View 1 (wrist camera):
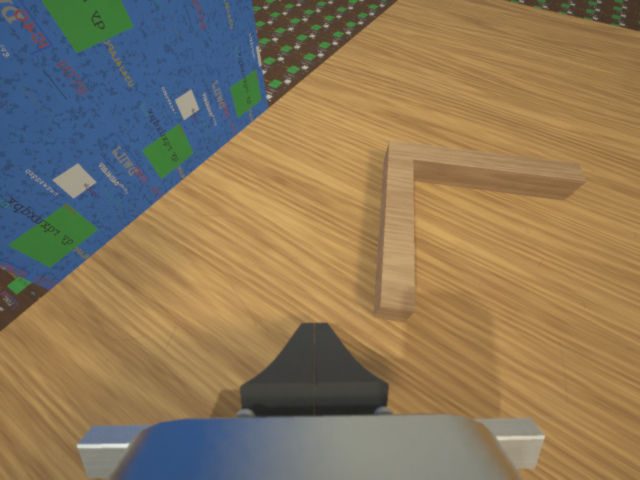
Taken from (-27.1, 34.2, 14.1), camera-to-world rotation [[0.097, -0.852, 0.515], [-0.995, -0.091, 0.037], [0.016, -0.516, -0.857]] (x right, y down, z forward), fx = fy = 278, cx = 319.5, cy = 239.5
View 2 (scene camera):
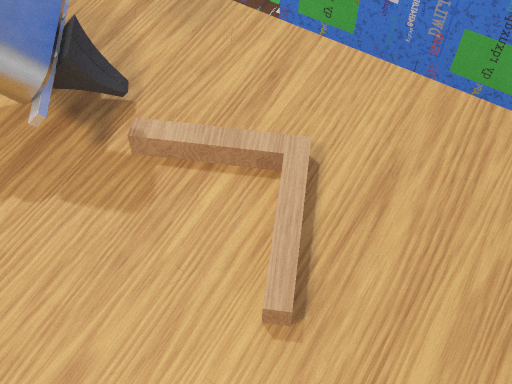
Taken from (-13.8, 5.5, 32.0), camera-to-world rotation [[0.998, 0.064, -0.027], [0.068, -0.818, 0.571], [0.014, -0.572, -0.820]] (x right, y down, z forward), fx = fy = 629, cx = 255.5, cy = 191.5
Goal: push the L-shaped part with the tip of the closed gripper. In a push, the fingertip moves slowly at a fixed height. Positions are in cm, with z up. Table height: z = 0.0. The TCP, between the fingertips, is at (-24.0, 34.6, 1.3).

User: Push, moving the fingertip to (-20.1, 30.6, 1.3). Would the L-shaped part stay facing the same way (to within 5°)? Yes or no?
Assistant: No
